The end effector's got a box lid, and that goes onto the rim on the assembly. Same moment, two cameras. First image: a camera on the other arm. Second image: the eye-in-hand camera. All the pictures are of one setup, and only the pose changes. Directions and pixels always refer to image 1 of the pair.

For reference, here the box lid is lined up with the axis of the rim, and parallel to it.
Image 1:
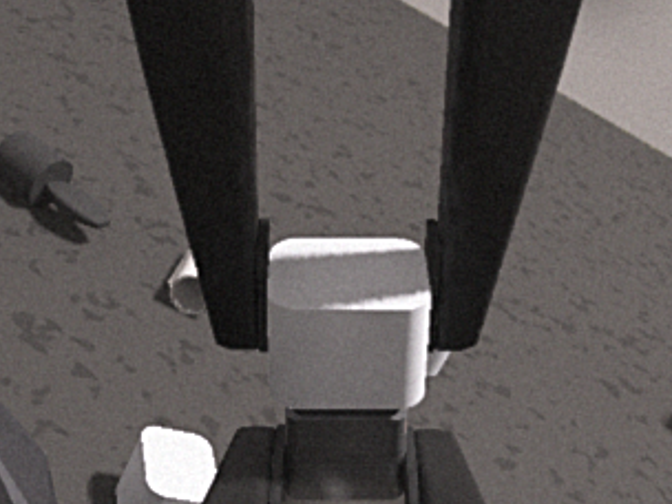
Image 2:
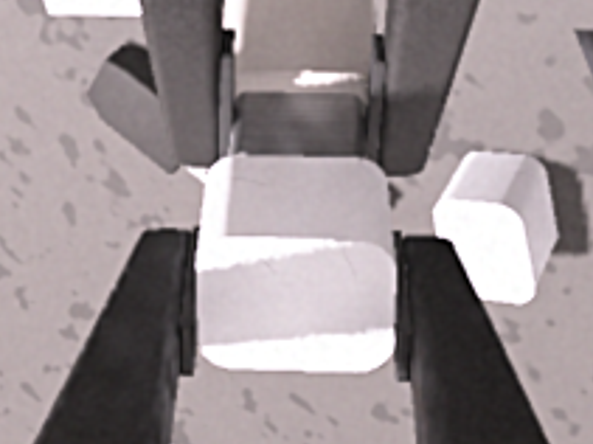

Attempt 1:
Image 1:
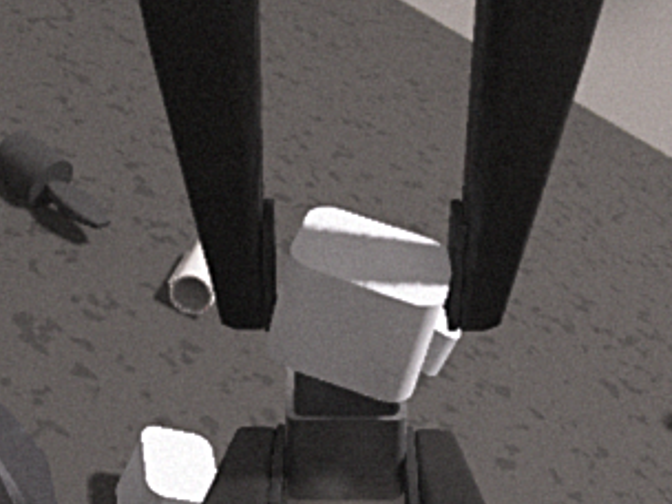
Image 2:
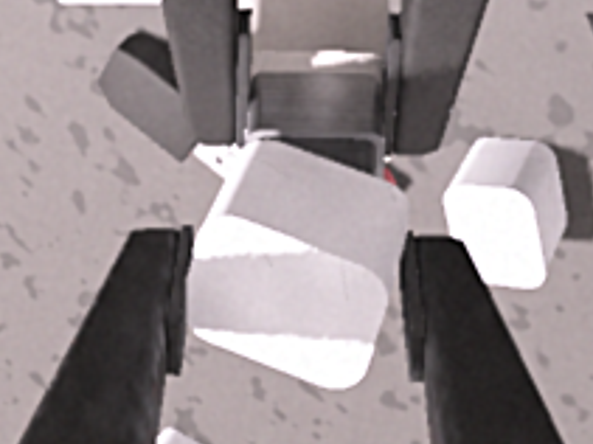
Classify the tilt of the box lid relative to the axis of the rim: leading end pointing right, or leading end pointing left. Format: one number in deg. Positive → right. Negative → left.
-13

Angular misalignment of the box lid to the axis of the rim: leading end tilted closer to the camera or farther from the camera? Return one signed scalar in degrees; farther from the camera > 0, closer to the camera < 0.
0

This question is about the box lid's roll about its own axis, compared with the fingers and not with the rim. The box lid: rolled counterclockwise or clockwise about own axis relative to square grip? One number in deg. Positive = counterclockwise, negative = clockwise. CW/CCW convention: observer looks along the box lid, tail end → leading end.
-14

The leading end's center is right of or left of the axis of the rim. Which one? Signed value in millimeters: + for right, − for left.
0
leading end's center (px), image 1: [345, 349]
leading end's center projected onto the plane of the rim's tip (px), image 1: [344, 381]
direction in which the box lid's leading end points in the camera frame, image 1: [-0.23, 0.86, 0.45]
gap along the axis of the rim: 6 mm
